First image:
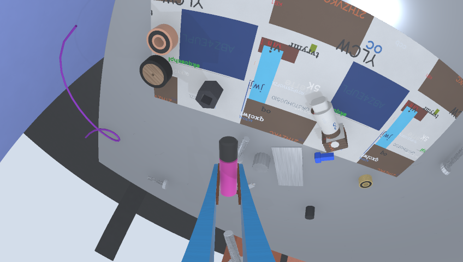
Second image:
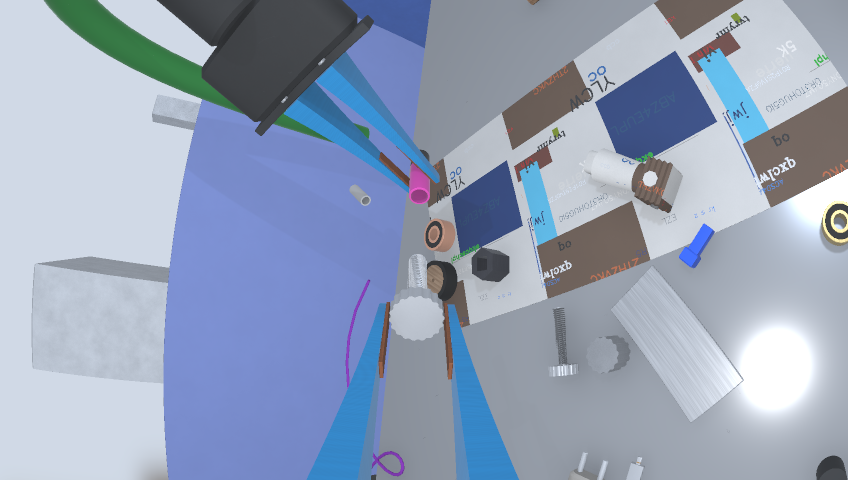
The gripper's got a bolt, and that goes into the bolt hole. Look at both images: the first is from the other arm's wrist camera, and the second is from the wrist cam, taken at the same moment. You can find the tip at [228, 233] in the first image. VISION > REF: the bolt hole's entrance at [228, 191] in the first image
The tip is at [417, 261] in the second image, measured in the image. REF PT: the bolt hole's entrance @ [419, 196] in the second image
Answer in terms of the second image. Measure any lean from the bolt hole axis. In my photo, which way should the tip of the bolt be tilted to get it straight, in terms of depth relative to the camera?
Toward the camera

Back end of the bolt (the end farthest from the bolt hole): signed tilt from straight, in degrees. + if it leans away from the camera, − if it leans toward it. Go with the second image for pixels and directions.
-19°

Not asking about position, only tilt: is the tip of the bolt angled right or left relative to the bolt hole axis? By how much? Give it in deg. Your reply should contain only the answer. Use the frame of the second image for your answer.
0°
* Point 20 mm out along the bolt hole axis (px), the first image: [228, 208]
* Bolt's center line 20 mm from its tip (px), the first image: [232, 247]
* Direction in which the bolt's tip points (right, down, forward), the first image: [-0.22, -0.95, -0.20]
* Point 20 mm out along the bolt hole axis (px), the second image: [418, 216]
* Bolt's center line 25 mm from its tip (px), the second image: [417, 284]
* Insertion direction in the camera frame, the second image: [0.02, -0.71, 0.71]
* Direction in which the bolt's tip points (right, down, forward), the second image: [0.01, -0.43, 0.90]
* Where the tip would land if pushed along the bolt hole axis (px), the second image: [419, 196]
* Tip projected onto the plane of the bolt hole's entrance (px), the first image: [228, 191]

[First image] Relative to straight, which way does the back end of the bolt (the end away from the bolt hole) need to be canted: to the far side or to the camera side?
Far side
